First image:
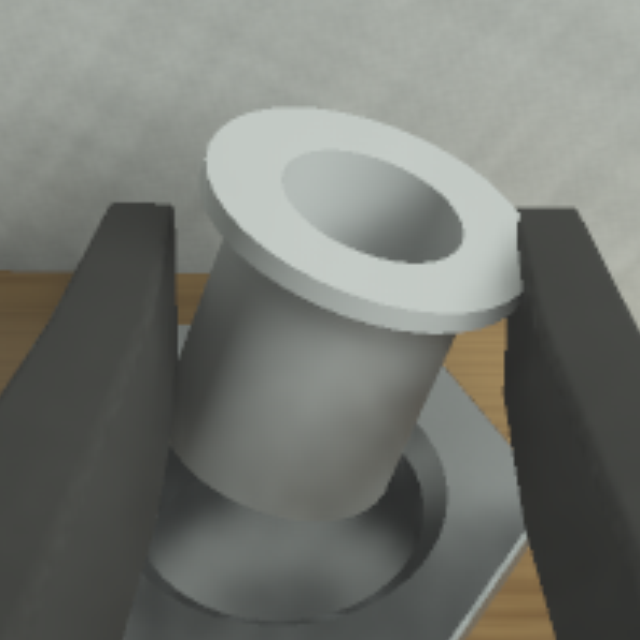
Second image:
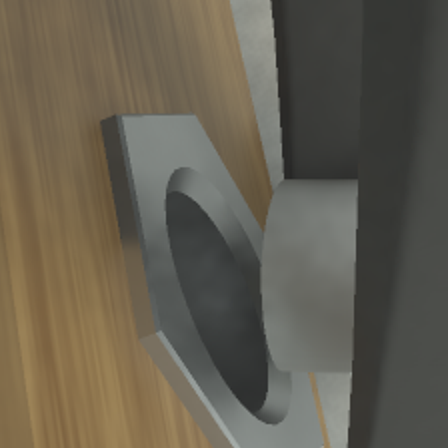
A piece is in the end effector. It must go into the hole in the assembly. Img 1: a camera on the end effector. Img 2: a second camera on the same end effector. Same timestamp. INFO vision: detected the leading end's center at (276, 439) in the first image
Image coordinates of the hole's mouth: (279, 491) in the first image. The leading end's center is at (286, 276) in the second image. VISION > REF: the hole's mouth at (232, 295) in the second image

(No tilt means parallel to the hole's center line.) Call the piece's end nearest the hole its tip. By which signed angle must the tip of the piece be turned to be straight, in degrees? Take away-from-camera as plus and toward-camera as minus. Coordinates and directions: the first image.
+10°
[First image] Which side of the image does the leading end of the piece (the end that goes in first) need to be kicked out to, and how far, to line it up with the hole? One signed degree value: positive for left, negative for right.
-19°
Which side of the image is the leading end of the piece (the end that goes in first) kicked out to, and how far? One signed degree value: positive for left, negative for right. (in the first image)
19°
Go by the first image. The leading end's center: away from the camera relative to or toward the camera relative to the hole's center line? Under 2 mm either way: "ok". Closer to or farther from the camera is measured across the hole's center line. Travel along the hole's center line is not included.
ok
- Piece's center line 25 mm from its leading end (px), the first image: (373, 205)
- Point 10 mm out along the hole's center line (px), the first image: (277, 414)
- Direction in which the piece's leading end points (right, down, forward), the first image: [-0.31, 0.77, 0.55]
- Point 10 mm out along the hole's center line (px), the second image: (316, 264)
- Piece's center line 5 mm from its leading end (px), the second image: (331, 276)
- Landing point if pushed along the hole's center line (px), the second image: (234, 295)
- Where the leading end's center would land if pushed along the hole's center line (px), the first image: (277, 487)
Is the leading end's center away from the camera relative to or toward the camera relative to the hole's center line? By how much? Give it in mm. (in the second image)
0 mm
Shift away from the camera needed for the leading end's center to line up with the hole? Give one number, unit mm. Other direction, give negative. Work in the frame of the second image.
0
